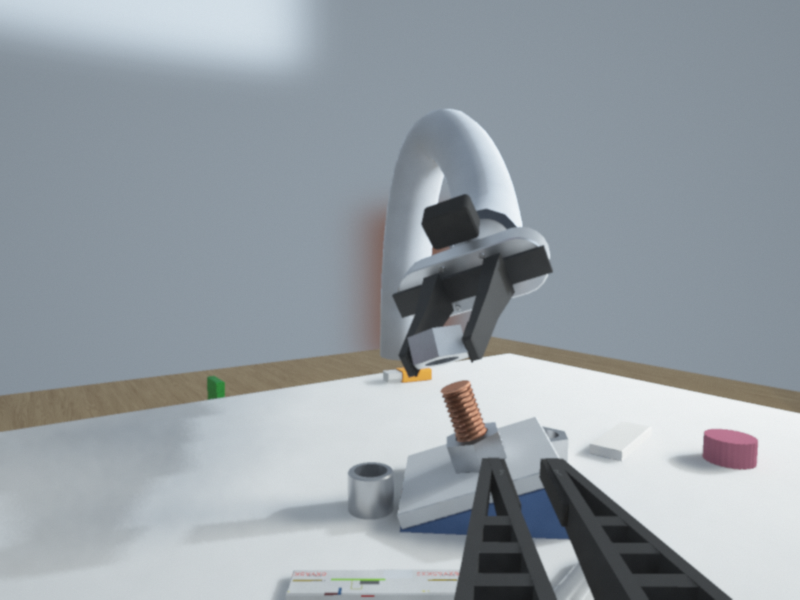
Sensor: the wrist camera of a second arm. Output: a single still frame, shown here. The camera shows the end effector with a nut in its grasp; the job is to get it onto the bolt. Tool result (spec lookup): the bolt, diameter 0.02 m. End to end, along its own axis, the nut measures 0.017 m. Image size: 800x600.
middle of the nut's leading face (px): (441, 361)
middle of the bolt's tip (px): (454, 385)
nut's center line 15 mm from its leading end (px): (436, 337)
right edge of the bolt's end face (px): (469, 380)
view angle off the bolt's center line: 76 degrees
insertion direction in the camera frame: [0.33, 0.94, 0.06]
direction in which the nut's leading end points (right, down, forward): [0.21, 0.94, -0.27]
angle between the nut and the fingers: 57 degrees
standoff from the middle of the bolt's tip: 17.6 mm
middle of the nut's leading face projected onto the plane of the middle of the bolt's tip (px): (451, 388)
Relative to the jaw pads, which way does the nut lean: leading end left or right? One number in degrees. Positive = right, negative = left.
1
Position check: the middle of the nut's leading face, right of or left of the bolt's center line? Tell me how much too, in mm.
left, 2.6 mm
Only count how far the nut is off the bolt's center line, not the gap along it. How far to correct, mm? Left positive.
-2.6 mm
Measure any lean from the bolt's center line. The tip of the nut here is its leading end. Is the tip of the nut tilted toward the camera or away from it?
toward
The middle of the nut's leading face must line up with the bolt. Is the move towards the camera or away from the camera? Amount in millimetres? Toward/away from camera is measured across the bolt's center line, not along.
Unclear from this view: somewhere between 2.0 mm away and 13.0 mm away. I'd look again from closer, or from another side.
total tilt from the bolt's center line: 20 degrees
